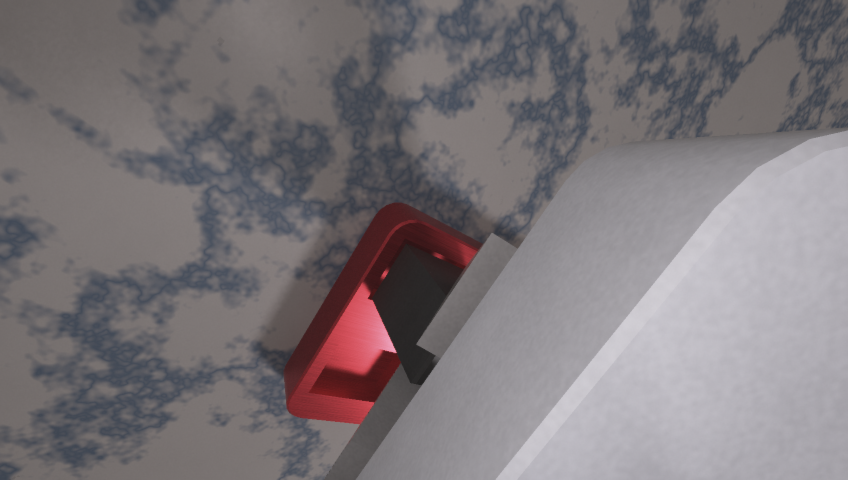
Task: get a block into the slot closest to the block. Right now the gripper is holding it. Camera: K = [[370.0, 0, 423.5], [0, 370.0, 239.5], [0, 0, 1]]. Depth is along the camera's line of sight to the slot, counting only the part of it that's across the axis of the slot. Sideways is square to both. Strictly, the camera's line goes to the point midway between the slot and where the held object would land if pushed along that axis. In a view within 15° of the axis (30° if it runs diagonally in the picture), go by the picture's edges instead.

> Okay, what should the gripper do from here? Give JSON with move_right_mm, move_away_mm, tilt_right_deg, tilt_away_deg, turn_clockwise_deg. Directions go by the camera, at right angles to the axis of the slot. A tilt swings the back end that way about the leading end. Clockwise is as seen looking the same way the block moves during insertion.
{"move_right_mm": 0.2, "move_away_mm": 0.4, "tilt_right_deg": 0, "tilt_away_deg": 0, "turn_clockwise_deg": 0}
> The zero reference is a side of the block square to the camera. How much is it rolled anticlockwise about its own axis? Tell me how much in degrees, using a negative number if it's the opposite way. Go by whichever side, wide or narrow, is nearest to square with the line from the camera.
27
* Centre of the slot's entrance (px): (422, 283)
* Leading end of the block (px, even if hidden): (421, 283)
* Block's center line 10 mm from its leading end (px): (431, 297)
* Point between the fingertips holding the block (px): (449, 317)
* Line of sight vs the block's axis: 40°
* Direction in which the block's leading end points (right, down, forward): [-0.37, -0.43, 0.82]
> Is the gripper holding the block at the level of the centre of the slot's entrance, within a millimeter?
Yes
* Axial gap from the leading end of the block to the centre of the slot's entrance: 0 mm
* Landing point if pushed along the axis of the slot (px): (421, 283)
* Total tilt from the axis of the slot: 0°
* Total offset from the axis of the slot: 0 mm
